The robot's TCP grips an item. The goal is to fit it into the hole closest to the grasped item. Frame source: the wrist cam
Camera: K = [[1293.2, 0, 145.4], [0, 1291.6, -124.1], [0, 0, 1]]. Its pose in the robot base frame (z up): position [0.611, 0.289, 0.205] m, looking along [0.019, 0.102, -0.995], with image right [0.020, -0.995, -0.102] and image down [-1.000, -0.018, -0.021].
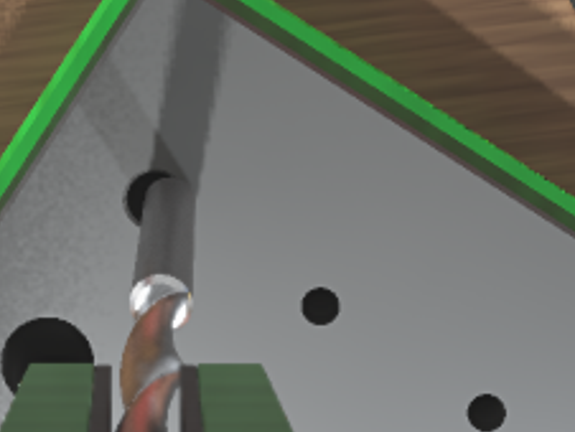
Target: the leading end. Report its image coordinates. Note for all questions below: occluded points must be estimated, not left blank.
(170, 200)
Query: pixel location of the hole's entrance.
(154, 199)
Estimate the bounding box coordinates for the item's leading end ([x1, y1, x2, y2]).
[149, 180, 190, 219]
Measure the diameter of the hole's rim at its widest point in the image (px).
56
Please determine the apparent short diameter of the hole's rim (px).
54
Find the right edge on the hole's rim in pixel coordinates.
(181, 200)
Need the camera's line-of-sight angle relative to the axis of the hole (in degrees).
16
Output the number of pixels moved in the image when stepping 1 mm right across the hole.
7.5
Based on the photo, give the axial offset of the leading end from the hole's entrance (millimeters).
0.4
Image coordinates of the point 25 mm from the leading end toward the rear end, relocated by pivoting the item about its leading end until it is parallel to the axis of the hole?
(171, 262)
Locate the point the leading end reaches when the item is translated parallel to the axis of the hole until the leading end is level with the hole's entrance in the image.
(170, 199)
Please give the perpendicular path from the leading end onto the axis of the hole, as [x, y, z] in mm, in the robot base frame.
[-0.1, 2.2, 0.2]
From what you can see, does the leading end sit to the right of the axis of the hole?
yes
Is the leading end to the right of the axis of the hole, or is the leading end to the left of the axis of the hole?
right
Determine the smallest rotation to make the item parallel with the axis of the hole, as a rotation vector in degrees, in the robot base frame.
[2, 5, 1]
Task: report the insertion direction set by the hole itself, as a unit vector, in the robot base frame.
[0.05, 0.09, -0.99]
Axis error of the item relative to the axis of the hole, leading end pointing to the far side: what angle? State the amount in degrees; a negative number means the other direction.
-5
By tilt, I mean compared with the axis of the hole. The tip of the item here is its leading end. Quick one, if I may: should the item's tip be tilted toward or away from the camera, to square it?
Away
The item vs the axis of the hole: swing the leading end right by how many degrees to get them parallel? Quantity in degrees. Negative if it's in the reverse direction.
-2
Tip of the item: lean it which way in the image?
Left
